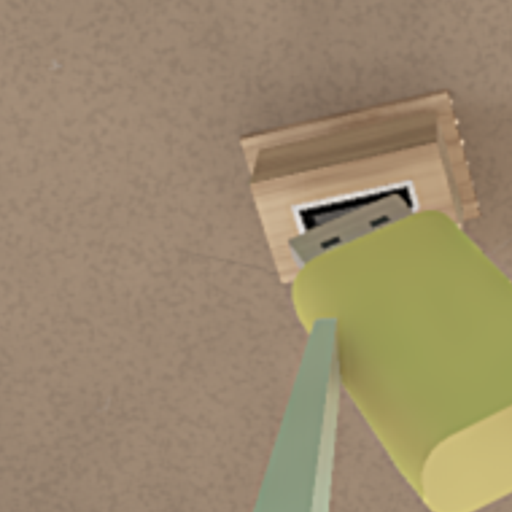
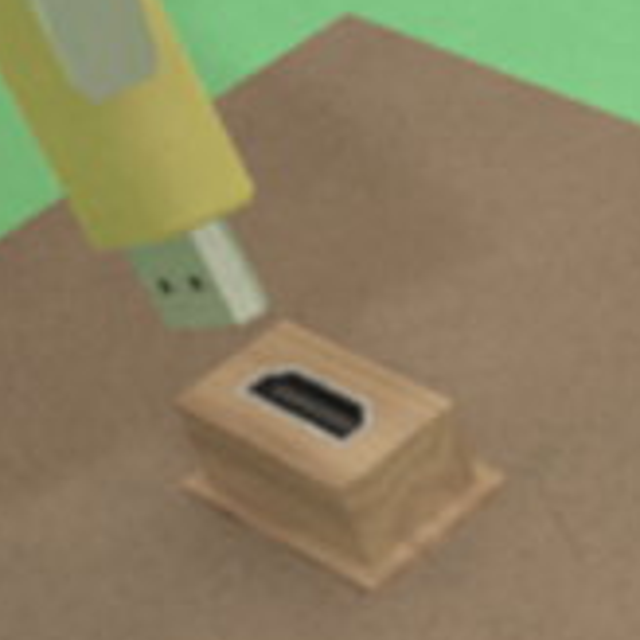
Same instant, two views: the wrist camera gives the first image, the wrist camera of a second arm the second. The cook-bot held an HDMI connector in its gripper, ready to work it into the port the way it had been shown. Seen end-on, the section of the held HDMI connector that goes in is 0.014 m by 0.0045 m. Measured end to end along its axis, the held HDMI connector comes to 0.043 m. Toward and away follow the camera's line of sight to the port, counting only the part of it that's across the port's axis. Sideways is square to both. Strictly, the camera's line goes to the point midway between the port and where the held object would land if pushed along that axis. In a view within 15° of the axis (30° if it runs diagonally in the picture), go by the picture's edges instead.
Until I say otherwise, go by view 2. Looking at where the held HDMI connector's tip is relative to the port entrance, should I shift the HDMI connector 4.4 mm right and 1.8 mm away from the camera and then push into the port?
Not yet. Swing the HDMI connector's back end 5° right and 24° towards the camera, pivoting on its leading end. Then make that move, and slide it straight in.
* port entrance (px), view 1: (357, 214)
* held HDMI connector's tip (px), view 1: (345, 230)
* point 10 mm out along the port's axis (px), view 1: (353, 254)
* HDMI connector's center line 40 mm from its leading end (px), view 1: (503, 427)
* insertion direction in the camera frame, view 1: [0.00, -0.35, 0.94]
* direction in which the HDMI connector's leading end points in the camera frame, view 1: [-0.42, -0.34, 0.84]
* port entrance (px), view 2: (311, 401)
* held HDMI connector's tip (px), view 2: (224, 318)
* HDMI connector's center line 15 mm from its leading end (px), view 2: (140, 158)
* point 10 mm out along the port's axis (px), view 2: (277, 317)
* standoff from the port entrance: 12.9 mm
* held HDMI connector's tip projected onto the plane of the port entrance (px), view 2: (270, 427)
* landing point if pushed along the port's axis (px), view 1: (351, 180)
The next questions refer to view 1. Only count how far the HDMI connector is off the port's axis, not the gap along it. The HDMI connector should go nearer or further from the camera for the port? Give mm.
Further, 4.6 mm.
